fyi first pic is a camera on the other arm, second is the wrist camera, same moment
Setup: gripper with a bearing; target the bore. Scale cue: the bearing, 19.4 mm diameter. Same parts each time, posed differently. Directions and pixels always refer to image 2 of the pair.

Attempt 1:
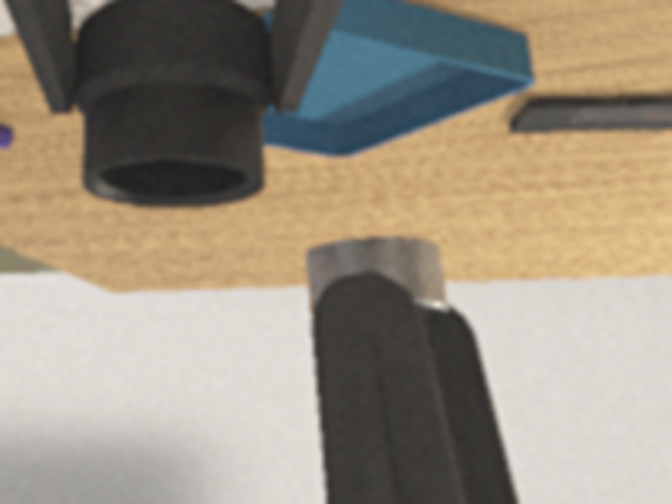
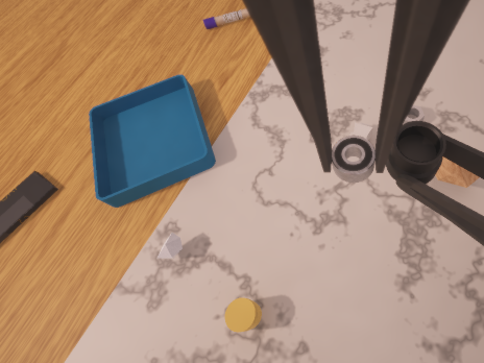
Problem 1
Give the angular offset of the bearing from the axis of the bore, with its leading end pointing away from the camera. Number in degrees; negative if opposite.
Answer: +1

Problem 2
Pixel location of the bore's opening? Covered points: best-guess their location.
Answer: [419, 141]

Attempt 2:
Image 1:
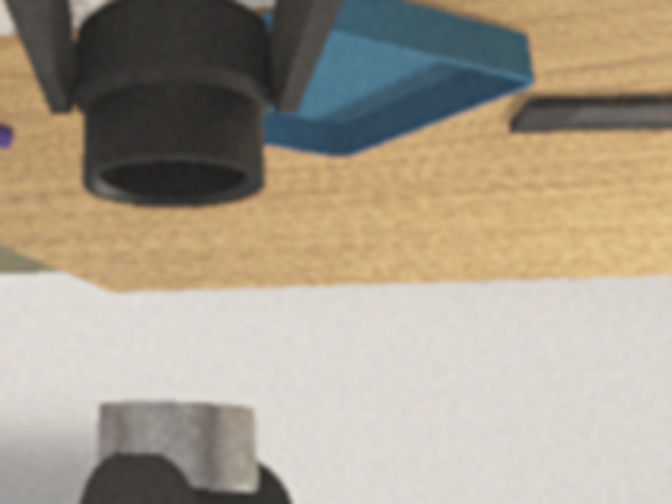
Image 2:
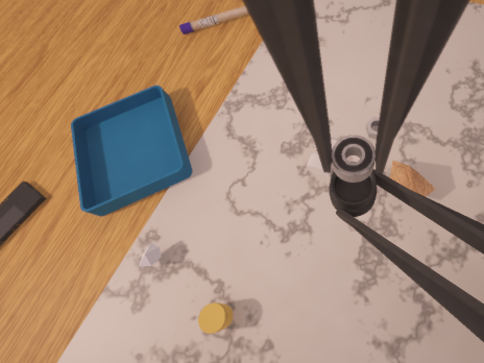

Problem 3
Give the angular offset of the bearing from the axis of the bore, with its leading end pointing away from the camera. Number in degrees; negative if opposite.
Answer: 0

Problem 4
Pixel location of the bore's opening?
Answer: [352, 182]

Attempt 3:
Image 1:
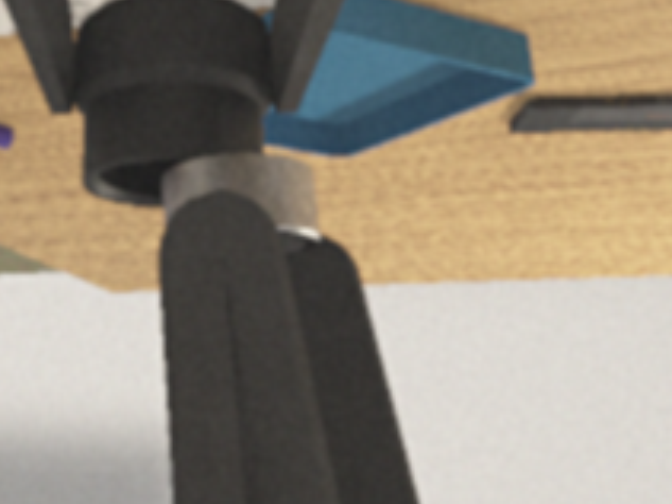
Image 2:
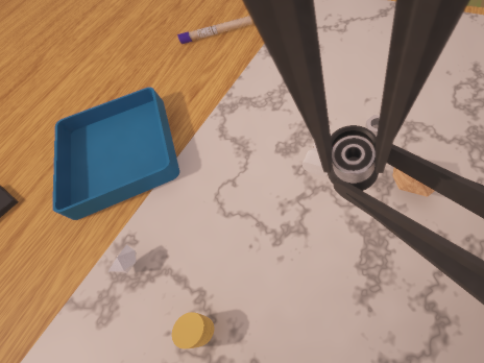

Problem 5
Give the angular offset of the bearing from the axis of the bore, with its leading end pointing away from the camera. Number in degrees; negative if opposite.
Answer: +2

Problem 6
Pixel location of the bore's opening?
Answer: [352, 146]
